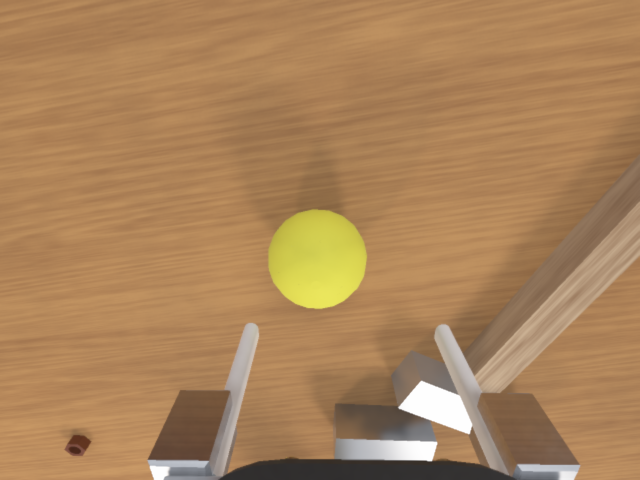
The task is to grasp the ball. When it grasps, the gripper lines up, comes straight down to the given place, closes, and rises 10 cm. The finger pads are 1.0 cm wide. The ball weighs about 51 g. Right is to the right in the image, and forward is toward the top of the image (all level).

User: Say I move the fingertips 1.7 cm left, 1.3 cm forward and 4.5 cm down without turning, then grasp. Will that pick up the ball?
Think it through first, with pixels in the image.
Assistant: Open fingertips: (239, 254) and (380, 255)
Their height above the table: 3.2 cm
Way in: clear.
The fingers overlap it by 2.2 cm from their tips.
Width at the pads: 5.2 cm
Once gripped, the pads press on it about 15° from head-on.
Weight: about 51 g
Center of mass: (317, 258), 0.5 cm horizontally from the middle of where it's gripped
The pads can hold that.
Answer: Yes

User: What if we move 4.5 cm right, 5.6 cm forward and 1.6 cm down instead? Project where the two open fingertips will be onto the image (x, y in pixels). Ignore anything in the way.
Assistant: (365, 195) and (553, 196)

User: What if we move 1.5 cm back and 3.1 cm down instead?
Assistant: (271, 313) and (412, 314)

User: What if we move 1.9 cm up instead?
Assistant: (250, 362) and (448, 363)

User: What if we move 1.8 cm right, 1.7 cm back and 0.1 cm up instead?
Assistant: (300, 359) and (468, 361)
